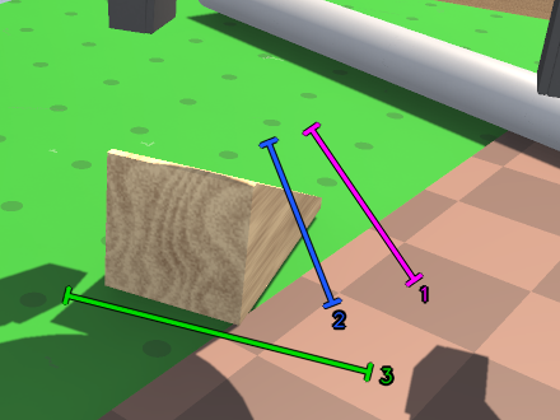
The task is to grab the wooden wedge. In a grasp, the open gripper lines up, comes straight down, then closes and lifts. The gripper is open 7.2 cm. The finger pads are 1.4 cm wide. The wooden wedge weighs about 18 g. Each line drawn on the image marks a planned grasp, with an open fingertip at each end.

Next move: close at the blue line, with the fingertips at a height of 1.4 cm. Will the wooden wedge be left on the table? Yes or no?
Yes
